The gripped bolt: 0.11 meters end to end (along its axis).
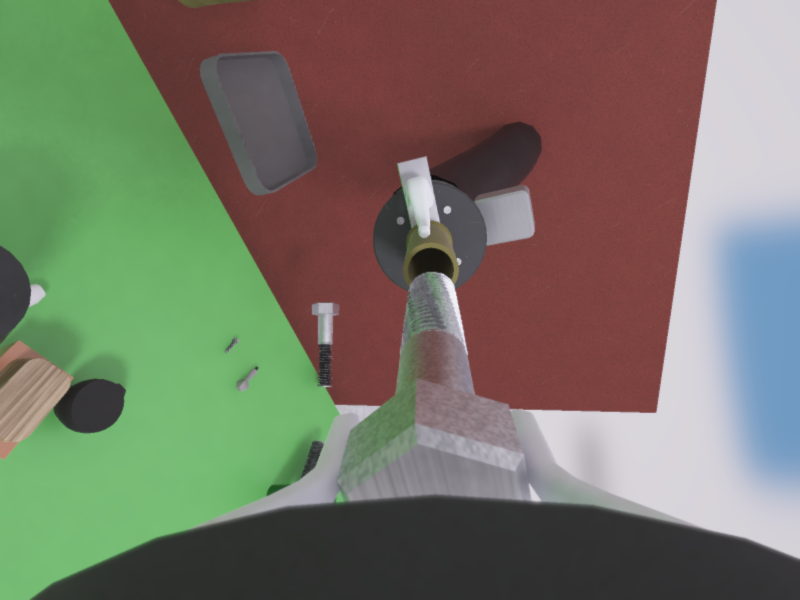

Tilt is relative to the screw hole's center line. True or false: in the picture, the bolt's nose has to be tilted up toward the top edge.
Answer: False

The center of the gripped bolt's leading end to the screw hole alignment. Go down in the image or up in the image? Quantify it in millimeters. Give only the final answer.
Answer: Up, 4.7 mm

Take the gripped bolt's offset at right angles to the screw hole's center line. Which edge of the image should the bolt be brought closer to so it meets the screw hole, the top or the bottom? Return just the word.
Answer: top
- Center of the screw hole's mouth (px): [430, 270]
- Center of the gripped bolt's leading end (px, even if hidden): [431, 293]
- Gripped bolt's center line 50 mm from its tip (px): [433, 349]
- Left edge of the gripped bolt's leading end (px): [409, 293]
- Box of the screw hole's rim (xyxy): [408, 247, 453, 292]
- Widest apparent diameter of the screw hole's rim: 46 px
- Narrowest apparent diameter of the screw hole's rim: 44 px
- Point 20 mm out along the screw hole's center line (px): [431, 281]
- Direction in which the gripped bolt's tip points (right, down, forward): [0.06, -0.35, 0.93]
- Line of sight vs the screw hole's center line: 13.7 degrees

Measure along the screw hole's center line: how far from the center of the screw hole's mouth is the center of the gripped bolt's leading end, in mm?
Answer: Hard to tell when looking along the axis: about 12 to 32 mm. A look from the side would help.
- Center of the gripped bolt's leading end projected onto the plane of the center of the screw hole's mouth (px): [430, 280]
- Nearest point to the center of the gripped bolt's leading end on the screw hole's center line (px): [431, 282]
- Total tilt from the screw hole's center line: 3.0 degrees
